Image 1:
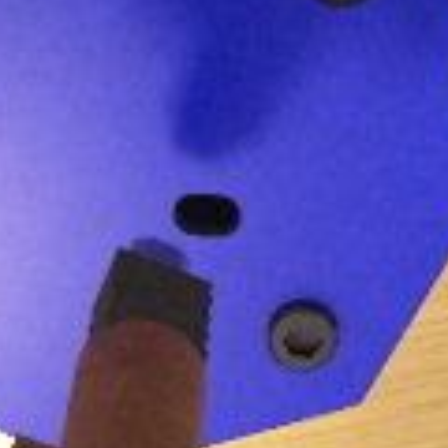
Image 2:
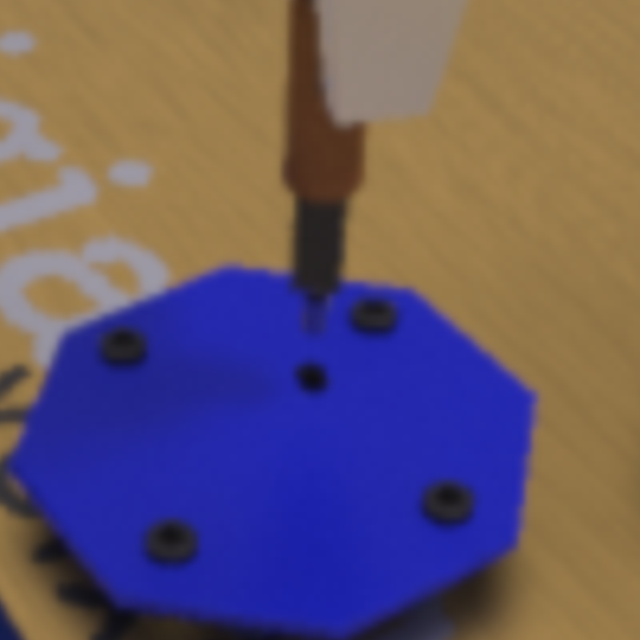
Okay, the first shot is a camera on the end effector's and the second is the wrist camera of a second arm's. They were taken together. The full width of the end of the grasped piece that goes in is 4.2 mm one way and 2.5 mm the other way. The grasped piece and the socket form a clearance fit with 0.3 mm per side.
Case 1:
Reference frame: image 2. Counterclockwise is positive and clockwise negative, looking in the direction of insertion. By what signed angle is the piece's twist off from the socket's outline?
-18.1°
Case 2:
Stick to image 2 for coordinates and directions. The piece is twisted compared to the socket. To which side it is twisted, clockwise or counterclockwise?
Clockwise
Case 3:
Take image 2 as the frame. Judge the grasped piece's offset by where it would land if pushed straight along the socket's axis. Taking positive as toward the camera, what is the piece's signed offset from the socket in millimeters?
+3 mm
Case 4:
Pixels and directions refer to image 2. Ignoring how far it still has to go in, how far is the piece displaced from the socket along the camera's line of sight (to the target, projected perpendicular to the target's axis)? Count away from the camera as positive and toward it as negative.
-3 mm
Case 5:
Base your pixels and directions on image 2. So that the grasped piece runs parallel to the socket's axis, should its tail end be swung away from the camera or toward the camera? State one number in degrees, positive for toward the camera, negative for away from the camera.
0.2
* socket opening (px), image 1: (207, 215)
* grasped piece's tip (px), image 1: (158, 256)
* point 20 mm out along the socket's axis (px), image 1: (196, 332)
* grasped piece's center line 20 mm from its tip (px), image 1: (138, 392)
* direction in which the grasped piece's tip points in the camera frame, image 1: [0.04, -0.52, 0.85]
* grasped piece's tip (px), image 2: (314, 323)
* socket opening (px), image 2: (312, 378)
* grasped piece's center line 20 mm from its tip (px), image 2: (323, 162)
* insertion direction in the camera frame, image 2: [0.00, 0.81, 0.59]
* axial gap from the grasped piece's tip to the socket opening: 10 mm
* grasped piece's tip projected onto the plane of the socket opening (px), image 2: (311, 397)
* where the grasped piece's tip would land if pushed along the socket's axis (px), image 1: (166, 201)
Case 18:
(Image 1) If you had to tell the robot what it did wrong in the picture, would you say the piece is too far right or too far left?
I'd say it's too far left.
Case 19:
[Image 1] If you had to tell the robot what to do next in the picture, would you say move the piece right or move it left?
I'd say move it right.
